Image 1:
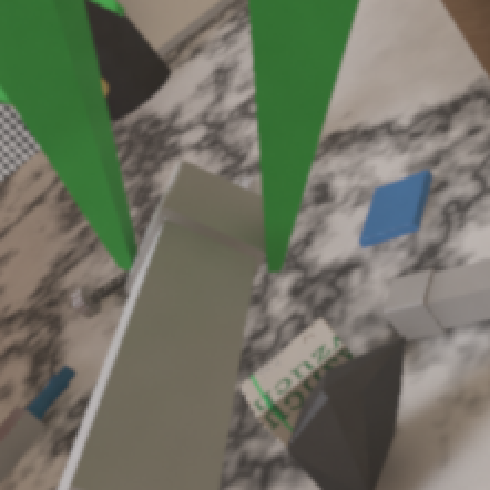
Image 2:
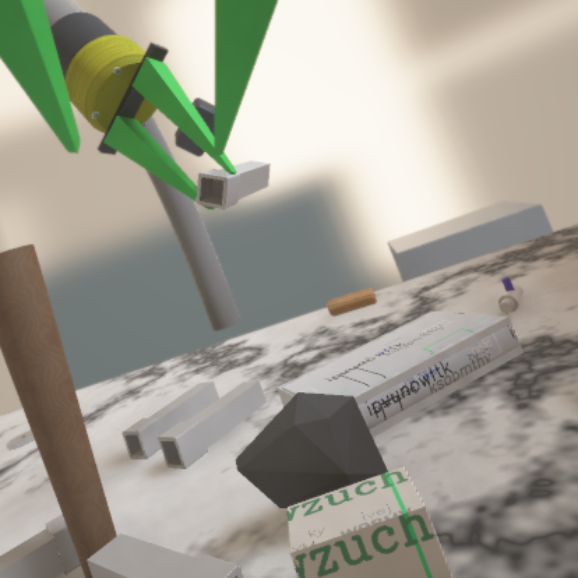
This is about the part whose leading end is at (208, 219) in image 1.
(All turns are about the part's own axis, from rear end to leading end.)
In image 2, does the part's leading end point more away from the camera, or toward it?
Toward
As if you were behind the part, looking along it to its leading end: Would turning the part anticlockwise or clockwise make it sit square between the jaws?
Anticlockwise
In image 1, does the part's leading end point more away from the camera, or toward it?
Away
